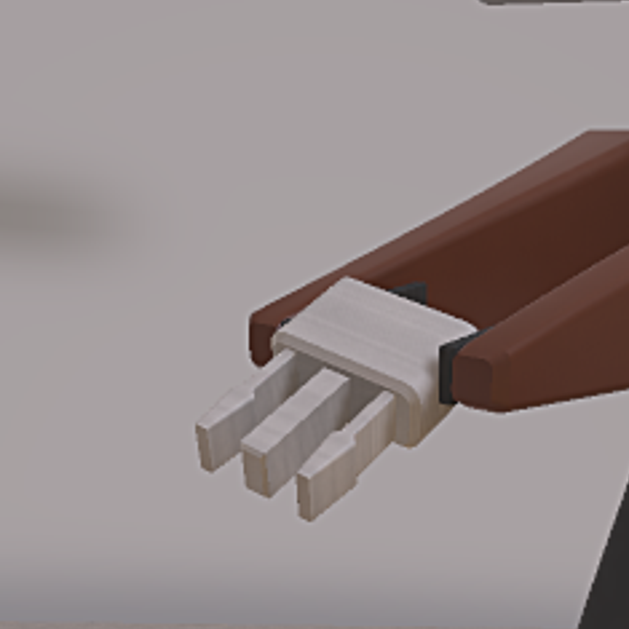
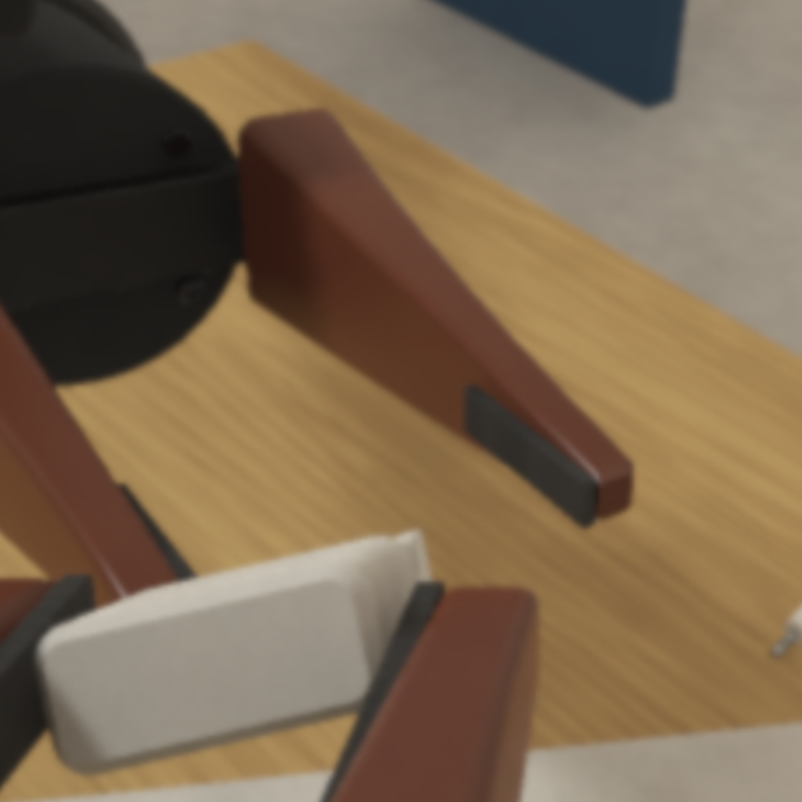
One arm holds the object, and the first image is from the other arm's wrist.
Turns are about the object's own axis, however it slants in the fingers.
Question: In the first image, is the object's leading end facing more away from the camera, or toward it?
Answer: toward
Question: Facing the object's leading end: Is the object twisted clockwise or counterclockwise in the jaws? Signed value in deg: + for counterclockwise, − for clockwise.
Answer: -14.2
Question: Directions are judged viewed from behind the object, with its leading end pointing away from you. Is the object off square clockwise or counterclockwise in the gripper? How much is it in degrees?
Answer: counterclockwise, 14.2°
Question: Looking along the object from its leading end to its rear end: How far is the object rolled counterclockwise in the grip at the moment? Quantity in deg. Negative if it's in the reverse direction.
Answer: -14.2
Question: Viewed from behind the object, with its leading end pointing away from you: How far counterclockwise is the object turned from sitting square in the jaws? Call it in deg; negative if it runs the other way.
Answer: 14.2
